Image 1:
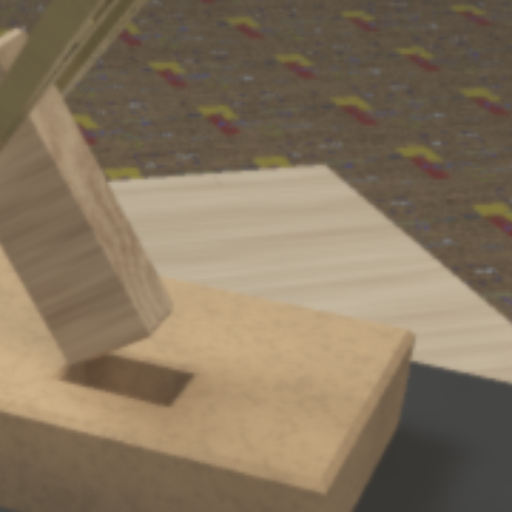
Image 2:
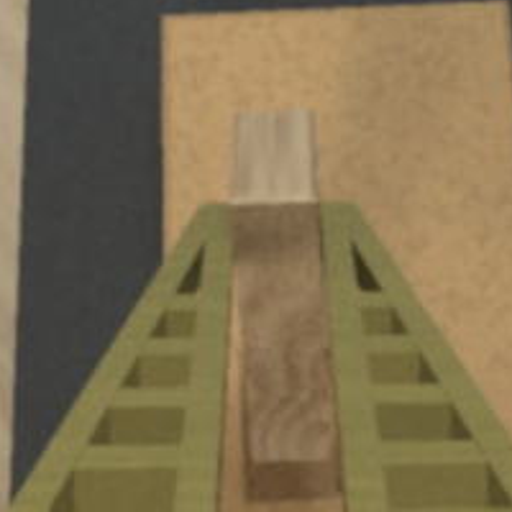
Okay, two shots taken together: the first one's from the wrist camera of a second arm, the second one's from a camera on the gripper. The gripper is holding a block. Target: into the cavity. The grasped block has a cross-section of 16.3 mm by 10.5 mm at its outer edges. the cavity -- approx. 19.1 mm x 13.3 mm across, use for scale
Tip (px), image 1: (123, 339)
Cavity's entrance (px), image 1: (126, 373)
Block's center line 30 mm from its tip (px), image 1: (31, 174)
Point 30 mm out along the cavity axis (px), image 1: (140, 198)
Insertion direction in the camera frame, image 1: [-0.02, 0.82, 0.58]
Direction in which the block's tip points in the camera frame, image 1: [0.50, 0.81, 0.30]
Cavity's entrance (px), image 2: (291, 422)
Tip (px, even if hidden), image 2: (291, 413)
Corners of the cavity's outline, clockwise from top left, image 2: (243, 356), (332, 352), (340, 492), (248, 496)
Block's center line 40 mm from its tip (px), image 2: (277, 208)
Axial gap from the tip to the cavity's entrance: 6 mm
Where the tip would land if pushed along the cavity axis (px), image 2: (291, 415)
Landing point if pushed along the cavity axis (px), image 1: (121, 372)
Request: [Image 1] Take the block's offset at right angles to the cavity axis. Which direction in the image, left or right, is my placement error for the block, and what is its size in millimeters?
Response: Left, 1 mm
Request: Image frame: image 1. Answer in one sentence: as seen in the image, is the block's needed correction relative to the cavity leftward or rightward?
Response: Its needed correction is rightward.
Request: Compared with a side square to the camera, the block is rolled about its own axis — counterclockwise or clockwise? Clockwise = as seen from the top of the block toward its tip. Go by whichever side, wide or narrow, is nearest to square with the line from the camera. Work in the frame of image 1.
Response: Clockwise
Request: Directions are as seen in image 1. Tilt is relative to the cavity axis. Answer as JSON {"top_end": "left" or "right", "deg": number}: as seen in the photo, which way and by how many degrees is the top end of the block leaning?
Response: {"top_end": "left", "deg": 33}
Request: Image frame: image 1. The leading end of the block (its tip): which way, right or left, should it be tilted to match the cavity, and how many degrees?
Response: Left, 33°
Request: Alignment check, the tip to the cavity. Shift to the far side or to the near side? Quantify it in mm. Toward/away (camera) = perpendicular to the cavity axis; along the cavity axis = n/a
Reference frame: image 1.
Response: 0 mm
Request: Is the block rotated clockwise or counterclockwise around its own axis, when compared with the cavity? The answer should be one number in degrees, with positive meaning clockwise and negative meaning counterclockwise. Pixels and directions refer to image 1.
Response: 2
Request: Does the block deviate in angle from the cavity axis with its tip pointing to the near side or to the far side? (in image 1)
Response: Near side
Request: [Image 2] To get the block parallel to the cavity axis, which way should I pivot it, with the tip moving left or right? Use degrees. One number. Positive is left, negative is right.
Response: 3
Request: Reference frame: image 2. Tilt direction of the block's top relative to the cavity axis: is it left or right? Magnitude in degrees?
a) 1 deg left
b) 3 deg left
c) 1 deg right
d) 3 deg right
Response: b
